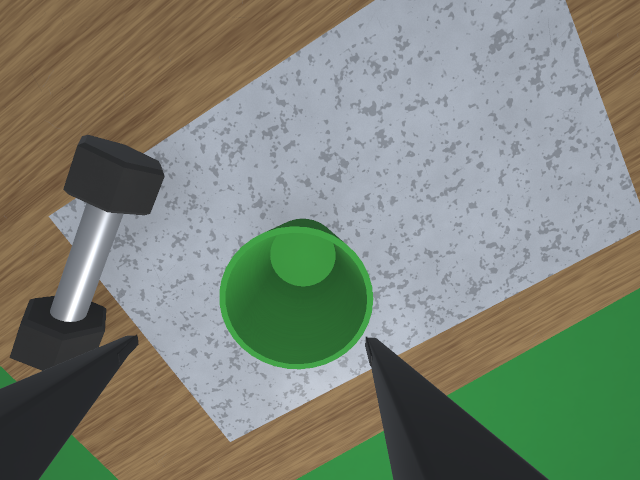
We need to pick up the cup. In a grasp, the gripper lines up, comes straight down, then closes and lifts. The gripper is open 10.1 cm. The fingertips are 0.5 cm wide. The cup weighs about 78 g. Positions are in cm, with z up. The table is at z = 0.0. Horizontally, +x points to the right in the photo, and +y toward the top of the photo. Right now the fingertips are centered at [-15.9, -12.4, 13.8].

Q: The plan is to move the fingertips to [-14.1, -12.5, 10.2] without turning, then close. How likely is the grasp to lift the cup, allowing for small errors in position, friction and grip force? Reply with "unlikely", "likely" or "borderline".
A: unlikely

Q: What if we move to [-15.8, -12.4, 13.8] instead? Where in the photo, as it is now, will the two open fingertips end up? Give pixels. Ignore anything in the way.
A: [139, 339] and [366, 341]

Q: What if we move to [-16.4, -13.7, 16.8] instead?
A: [85, 414] and [360, 415]

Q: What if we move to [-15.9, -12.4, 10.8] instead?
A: [167, 309] and [357, 311]

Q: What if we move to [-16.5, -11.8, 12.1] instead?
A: [142, 309] and [349, 311]
